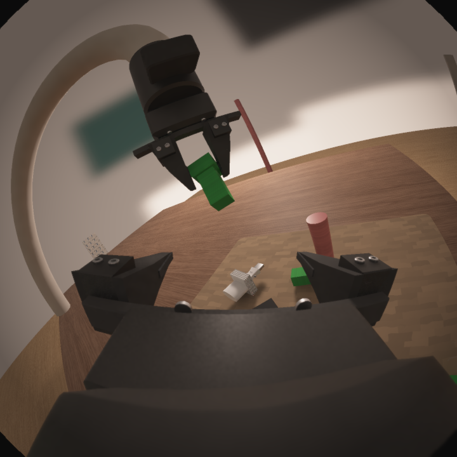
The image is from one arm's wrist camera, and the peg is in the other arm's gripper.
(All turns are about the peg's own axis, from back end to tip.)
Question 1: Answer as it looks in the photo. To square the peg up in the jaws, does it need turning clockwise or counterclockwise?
clockwise
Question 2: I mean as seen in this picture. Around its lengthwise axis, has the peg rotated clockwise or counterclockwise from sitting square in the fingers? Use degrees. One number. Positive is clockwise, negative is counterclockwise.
-19
